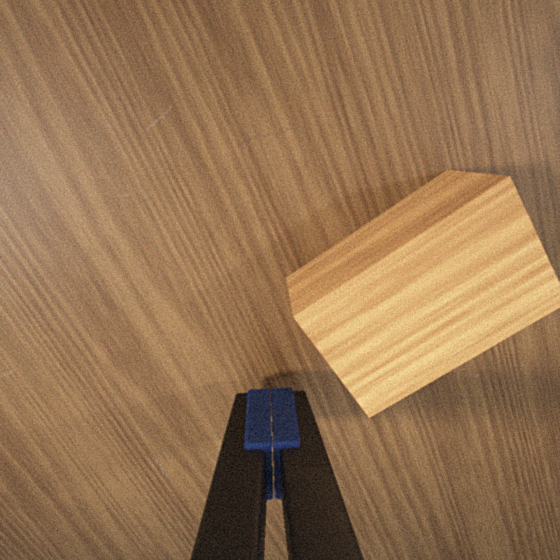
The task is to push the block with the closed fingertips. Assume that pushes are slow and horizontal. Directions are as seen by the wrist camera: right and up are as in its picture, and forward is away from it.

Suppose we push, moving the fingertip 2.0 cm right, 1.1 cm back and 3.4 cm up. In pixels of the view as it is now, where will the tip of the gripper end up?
[337, 308]

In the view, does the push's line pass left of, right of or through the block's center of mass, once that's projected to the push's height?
Left of it

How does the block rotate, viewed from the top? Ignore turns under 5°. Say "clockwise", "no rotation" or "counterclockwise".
clockwise

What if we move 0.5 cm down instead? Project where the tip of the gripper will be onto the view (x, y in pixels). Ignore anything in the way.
[271, 430]

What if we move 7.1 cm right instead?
[494, 412]

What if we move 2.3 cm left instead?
[199, 412]
